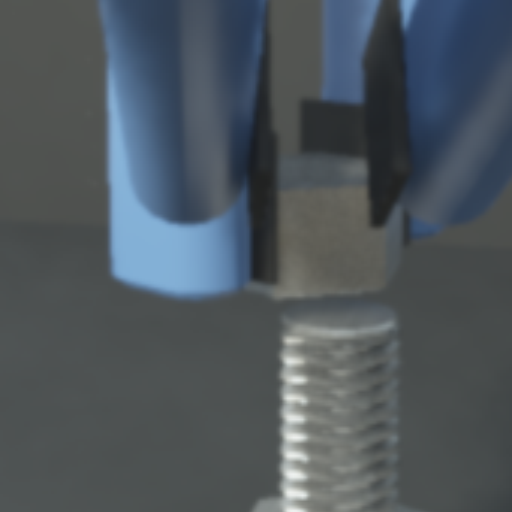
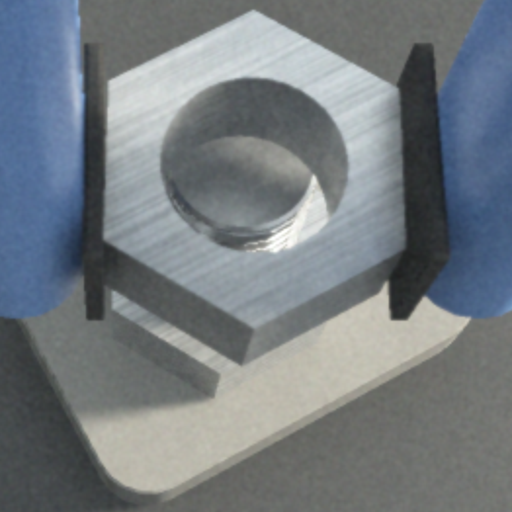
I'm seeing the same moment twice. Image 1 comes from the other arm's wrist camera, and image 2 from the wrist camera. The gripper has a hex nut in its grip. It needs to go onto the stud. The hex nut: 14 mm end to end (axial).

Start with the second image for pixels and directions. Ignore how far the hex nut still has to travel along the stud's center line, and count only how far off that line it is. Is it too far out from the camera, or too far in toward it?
Too far in toward the camera, 7.6 mm.
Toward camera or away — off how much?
7.6 mm toward the camera.
